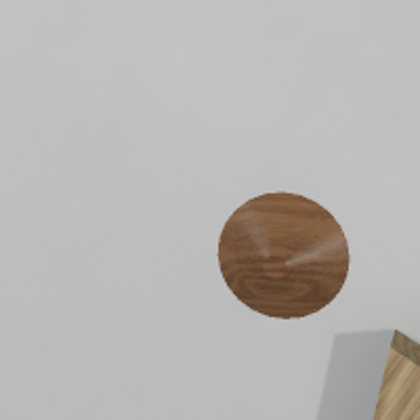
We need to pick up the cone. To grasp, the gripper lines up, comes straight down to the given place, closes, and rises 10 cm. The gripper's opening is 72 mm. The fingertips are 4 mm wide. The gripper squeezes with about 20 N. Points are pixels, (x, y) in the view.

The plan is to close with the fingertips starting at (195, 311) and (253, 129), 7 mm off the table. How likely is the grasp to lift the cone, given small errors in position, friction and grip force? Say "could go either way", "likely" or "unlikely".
unlikely
